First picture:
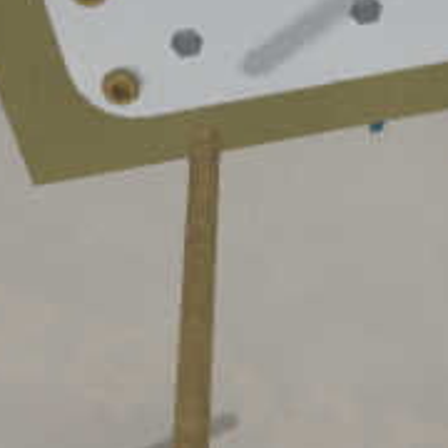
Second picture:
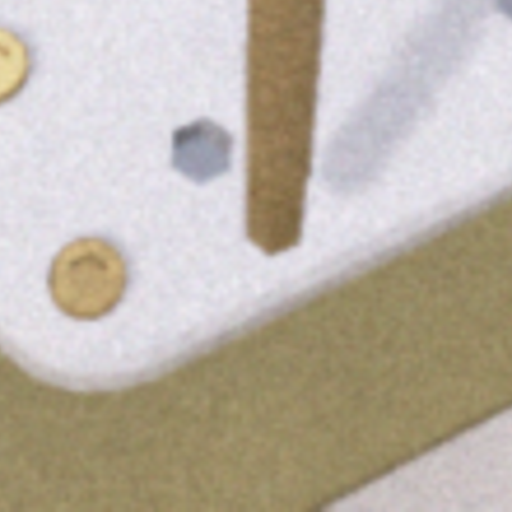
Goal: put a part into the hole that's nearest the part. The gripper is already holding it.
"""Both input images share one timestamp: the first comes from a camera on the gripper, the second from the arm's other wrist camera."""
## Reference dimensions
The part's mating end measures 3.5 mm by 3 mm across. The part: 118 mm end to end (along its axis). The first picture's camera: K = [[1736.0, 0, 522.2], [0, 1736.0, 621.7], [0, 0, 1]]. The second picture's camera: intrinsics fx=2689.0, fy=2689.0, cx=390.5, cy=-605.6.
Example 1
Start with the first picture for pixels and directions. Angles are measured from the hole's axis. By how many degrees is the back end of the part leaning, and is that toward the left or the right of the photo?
4°, toward the left.

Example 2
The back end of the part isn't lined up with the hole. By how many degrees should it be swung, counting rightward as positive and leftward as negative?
+4°

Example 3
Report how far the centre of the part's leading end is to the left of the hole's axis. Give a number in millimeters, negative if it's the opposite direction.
-1.3

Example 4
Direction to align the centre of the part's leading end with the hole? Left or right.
Left

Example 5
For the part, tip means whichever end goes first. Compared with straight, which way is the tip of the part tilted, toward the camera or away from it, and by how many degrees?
Away from the camera, 4°

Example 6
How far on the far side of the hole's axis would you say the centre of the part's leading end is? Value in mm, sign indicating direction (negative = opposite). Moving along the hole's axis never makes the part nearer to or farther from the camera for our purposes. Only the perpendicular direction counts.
7.0
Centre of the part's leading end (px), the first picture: (205, 135)
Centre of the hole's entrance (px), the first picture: (186, 43)
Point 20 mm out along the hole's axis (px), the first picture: (195, 145)
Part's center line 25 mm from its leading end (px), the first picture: (199, 260)
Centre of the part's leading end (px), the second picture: (274, 226)
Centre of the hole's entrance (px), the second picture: (202, 150)
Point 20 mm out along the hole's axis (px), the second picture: (235, 37)
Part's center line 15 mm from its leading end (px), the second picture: (279, 133)
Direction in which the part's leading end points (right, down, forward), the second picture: [-0.05, 0.56, 0.83]
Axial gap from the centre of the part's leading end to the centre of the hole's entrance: 8.2 mm
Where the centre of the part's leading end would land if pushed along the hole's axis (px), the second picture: (259, 264)
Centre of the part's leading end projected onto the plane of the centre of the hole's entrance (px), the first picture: (202, 94)
